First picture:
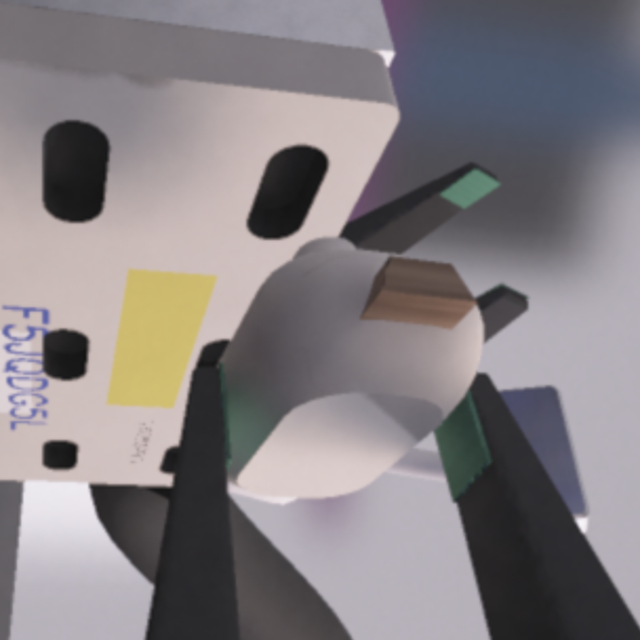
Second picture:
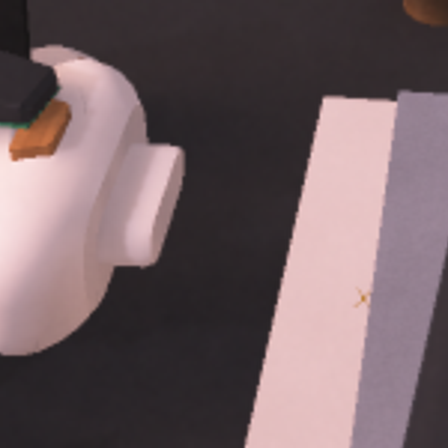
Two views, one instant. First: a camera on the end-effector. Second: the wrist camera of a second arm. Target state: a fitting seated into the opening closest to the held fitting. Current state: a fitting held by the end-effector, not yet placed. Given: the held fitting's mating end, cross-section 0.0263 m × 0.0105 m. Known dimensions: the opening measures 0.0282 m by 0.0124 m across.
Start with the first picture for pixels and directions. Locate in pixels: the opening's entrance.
(285, 196)
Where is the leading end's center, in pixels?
(307, 282)
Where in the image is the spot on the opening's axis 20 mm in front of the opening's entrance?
(296, 276)
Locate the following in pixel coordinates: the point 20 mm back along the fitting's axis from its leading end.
(322, 384)
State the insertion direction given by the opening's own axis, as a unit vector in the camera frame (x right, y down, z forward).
[-0.02, -0.84, 0.54]
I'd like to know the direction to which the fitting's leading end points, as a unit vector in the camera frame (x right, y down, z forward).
[-0.02, -0.84, 0.54]
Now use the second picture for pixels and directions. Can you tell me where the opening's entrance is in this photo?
(305, 237)
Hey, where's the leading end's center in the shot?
(167, 204)
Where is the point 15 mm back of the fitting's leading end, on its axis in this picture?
(85, 199)
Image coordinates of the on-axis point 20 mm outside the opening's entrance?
(194, 231)
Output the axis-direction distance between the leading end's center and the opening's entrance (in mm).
26.5
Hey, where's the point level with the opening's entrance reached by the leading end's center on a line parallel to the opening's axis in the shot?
(311, 212)
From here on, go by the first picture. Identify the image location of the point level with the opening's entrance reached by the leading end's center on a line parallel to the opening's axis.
(292, 170)
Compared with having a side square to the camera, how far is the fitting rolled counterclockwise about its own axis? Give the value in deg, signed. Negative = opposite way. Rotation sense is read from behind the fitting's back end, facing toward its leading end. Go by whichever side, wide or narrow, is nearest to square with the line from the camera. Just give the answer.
-25
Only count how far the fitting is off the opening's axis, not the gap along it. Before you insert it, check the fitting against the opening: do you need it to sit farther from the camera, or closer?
Farther
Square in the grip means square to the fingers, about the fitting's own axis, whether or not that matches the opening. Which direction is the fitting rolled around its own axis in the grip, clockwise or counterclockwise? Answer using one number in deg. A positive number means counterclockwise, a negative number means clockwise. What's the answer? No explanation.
-8
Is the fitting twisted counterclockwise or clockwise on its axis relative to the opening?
Clockwise
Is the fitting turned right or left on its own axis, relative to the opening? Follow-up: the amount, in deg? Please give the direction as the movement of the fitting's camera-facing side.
4° right
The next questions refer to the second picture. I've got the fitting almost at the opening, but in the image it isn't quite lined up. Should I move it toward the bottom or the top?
bottom
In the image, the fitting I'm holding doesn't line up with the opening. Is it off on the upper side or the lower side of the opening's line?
upper
